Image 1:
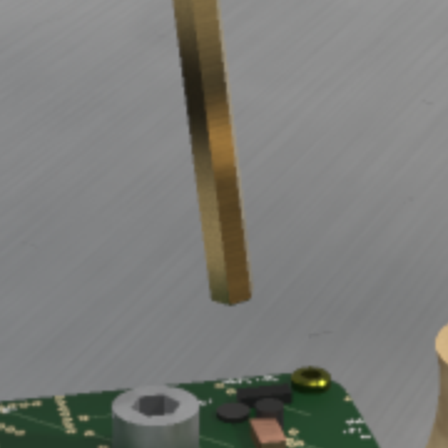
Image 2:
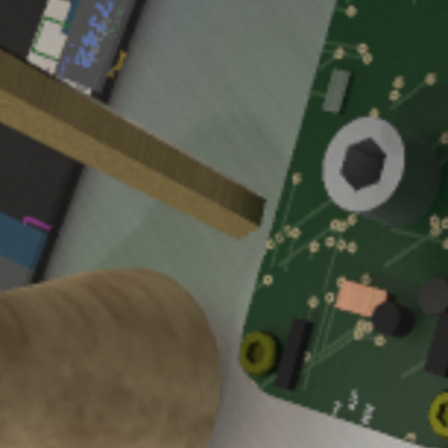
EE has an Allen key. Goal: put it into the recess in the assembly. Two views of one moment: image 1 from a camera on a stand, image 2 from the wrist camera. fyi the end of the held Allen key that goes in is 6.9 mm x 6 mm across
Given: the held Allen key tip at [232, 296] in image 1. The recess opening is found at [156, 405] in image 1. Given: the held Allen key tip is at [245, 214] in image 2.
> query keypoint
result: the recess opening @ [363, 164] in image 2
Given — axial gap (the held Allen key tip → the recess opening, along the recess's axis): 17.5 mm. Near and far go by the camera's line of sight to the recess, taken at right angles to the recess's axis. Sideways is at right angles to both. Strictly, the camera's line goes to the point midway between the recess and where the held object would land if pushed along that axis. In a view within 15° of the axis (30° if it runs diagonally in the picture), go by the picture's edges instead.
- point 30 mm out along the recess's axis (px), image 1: [153, 220]
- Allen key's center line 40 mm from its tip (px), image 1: [201, 39]
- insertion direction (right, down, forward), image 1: [-0.05, 0.89, 0.46]
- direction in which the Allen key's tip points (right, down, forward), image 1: [0.06, 0.87, 0.49]
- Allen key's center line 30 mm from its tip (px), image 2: [56, 113]
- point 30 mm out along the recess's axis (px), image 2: [209, 93]
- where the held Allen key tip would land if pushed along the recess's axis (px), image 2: [331, 243]
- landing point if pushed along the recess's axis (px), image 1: [232, 402]
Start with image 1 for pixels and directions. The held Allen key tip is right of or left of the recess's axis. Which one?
right
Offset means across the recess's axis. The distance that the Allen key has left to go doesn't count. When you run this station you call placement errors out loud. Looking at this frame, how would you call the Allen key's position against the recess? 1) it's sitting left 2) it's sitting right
2
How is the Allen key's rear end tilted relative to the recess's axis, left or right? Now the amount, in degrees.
left, 6°
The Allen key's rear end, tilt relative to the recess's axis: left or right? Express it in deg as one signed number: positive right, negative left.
-6
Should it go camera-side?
Yes.
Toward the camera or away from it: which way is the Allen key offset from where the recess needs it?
Away
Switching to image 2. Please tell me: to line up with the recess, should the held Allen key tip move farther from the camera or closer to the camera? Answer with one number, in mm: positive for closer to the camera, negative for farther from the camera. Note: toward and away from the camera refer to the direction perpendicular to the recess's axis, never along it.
0
